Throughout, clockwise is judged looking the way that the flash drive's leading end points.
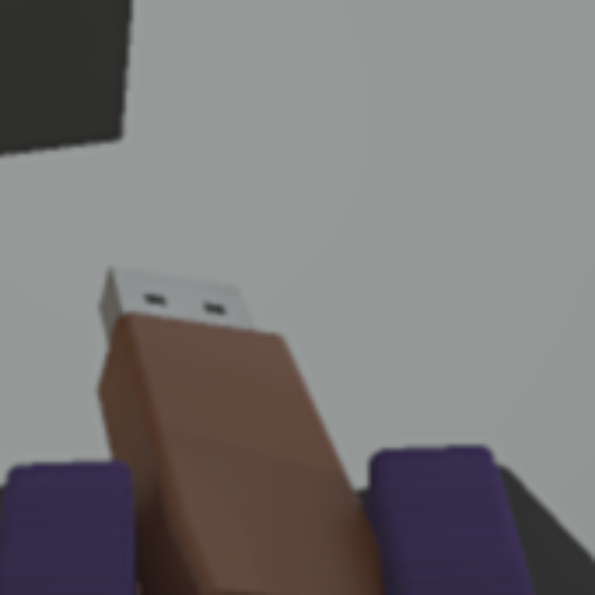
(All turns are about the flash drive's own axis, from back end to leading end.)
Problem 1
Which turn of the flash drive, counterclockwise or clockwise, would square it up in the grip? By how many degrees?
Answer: counterclockwise, 17°
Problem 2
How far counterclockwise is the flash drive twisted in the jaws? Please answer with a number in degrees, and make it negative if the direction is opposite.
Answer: -17
